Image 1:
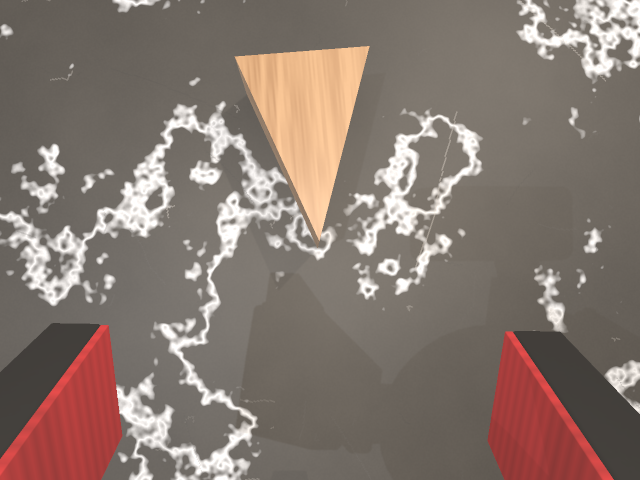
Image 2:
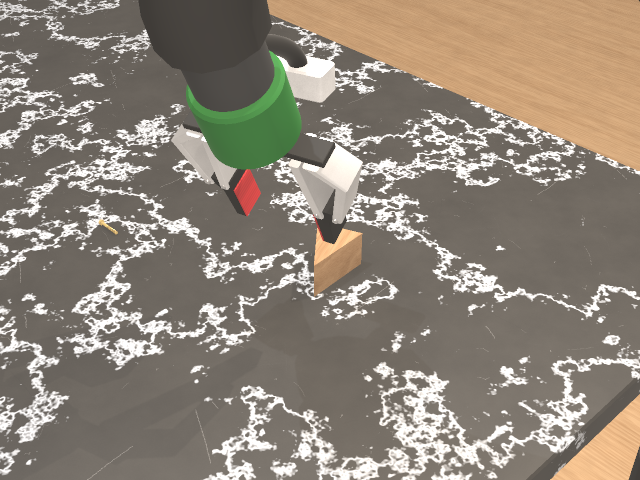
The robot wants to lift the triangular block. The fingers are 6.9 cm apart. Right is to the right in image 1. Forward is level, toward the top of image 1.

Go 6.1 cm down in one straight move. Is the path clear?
Yes.
